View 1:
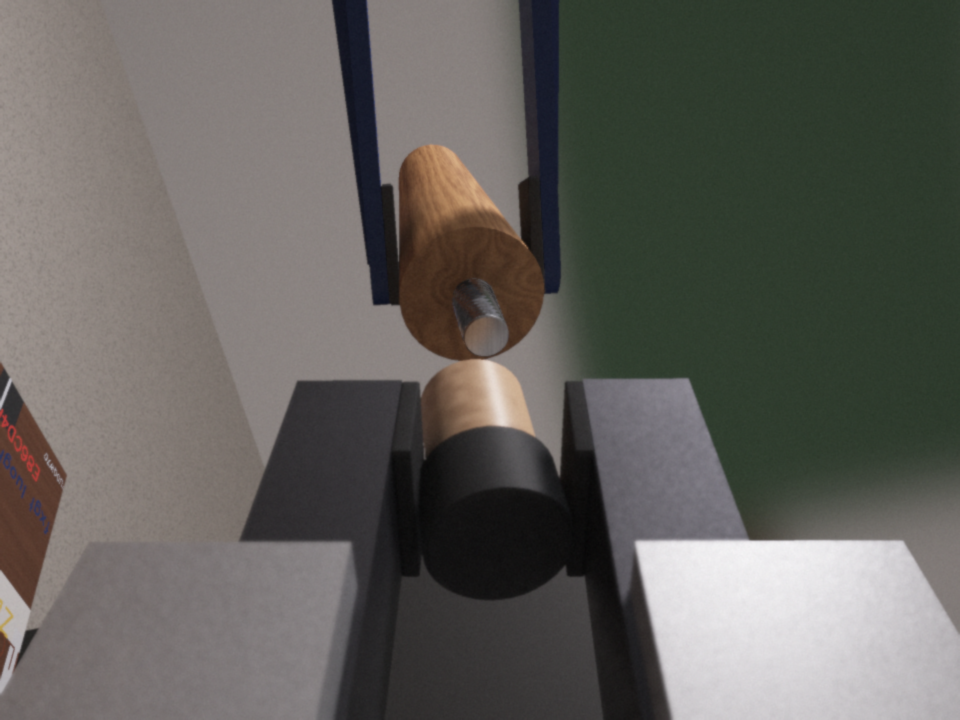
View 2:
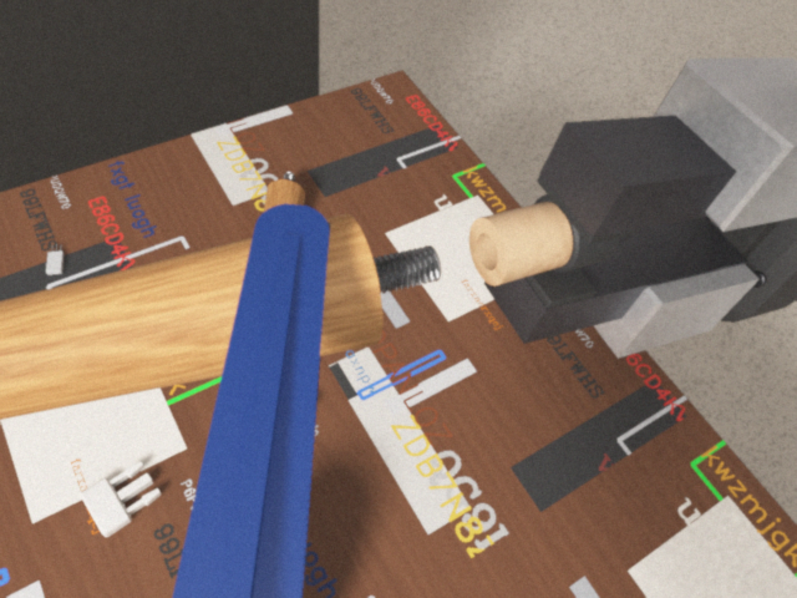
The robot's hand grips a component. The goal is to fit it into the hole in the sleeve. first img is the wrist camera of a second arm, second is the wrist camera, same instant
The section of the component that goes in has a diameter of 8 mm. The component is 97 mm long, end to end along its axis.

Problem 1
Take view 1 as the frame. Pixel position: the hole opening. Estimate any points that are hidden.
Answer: (471, 403)
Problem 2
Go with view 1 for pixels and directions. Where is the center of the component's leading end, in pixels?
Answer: (486, 336)
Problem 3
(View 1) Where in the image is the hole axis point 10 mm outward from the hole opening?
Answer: (464, 367)
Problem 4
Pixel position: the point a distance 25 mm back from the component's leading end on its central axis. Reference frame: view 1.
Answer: (466, 279)
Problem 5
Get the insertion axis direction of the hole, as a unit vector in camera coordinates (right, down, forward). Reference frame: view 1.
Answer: [0.12, 0.53, -0.84]
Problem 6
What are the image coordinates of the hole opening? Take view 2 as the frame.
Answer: (487, 251)
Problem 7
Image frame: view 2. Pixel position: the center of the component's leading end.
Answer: (434, 262)
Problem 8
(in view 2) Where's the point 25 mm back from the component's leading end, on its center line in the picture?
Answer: (319, 288)
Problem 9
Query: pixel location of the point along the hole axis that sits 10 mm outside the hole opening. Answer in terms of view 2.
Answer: (448, 262)
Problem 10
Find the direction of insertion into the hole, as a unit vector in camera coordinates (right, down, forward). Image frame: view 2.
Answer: [0.90, -0.25, 0.36]
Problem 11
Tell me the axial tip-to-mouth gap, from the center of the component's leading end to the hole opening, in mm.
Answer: 15.6
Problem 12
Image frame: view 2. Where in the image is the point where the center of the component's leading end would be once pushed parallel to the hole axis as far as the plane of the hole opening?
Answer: (496, 246)
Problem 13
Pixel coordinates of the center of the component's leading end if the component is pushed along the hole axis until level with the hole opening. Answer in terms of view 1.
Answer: (499, 388)
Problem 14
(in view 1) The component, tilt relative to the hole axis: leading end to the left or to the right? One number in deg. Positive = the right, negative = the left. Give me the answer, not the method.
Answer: 2
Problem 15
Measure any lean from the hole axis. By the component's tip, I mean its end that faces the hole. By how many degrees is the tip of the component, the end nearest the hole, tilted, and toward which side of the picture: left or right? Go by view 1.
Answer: 2° to the right
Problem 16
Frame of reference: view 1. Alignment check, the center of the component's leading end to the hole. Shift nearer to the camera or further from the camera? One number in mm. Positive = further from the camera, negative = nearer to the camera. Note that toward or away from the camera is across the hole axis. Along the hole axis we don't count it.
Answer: 1.5
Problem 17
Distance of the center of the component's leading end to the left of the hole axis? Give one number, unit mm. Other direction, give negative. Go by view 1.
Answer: -4.5
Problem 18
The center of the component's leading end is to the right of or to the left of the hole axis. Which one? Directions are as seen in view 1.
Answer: Right
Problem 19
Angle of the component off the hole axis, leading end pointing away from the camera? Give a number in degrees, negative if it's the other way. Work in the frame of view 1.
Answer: -3
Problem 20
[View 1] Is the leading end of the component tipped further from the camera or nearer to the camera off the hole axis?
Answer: Nearer
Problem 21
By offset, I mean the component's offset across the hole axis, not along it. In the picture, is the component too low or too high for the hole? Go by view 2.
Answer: It's too high in the picture.
